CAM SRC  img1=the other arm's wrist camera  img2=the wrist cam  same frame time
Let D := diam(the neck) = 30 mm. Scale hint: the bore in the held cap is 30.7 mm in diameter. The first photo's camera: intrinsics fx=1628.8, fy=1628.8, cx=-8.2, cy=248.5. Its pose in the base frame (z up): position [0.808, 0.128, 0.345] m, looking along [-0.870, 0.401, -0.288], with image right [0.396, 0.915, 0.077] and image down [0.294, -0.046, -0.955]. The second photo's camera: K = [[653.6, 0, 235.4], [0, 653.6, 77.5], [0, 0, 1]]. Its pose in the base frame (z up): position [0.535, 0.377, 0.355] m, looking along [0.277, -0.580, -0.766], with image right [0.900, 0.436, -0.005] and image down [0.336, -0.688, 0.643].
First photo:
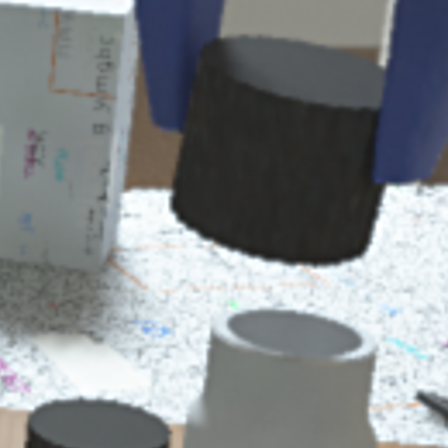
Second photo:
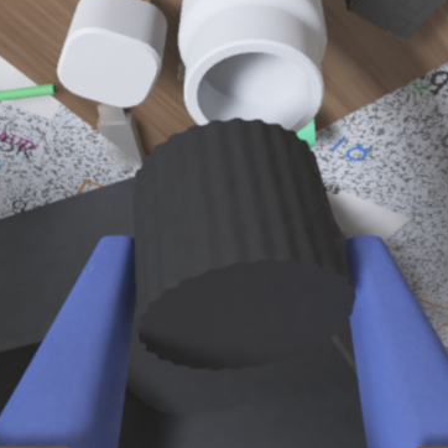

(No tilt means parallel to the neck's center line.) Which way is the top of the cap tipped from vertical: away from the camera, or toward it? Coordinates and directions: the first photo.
toward
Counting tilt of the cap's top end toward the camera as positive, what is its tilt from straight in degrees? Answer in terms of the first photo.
6°
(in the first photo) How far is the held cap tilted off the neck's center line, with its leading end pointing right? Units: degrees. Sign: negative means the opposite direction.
-6
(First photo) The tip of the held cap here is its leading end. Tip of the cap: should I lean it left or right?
Right.
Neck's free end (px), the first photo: [294, 331]
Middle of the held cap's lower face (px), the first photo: [268, 222]
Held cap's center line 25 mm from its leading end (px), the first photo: [301, 89]
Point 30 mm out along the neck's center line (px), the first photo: [316, 170]
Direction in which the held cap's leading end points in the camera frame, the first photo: [-0.15, 0.90, 0.41]
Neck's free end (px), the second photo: [253, 97]
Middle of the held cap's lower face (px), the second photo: [226, 182]
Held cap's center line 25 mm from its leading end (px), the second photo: [245, 300]
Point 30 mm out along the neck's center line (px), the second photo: [256, 208]
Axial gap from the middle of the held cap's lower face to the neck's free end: 19.9 mm
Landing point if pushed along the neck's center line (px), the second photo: [228, 112]
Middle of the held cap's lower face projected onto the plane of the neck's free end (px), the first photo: [254, 328]
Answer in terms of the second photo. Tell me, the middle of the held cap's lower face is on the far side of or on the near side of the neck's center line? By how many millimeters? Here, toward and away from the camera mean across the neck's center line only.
Far side, 4.5 mm
